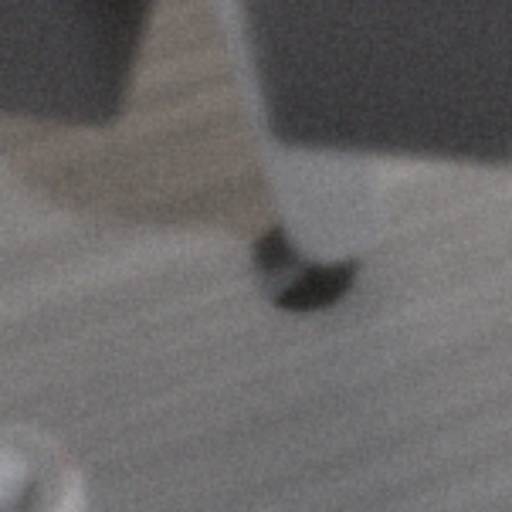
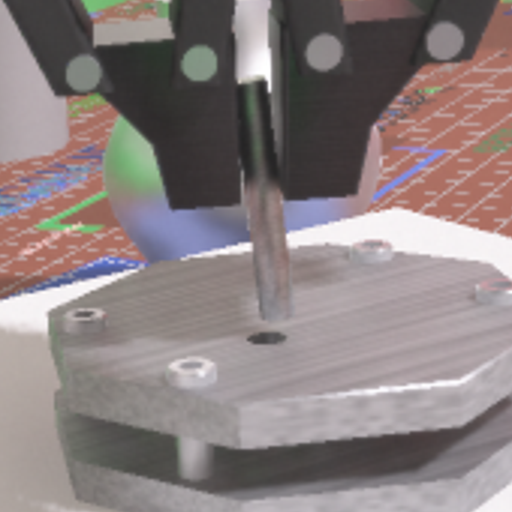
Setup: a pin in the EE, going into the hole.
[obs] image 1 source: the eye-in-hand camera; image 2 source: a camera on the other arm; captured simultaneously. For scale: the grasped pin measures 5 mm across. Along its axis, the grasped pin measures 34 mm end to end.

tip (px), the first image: [334, 220]
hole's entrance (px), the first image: [303, 264]
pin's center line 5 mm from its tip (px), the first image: [315, 159]
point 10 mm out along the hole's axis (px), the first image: [279, 153]
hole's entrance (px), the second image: [267, 338]
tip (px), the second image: [278, 315]
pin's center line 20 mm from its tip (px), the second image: [261, 180]
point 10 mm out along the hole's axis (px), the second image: [265, 272]
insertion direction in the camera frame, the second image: [0.11, 0.92, 0.38]
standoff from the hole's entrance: 3.0 mm
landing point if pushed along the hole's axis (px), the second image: [278, 335]
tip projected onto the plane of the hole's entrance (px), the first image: [340, 252]
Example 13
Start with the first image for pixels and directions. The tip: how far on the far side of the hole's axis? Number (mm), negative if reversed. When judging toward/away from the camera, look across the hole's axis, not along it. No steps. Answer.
+0.3
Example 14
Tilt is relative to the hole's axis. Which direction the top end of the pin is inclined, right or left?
It is inclined to the left.
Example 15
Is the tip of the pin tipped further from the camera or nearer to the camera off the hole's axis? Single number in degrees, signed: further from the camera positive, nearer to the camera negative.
-4
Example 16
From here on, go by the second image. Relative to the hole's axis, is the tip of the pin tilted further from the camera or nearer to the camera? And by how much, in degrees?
2° nearer
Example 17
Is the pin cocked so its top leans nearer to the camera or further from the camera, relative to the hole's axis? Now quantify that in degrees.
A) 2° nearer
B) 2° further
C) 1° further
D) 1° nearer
B
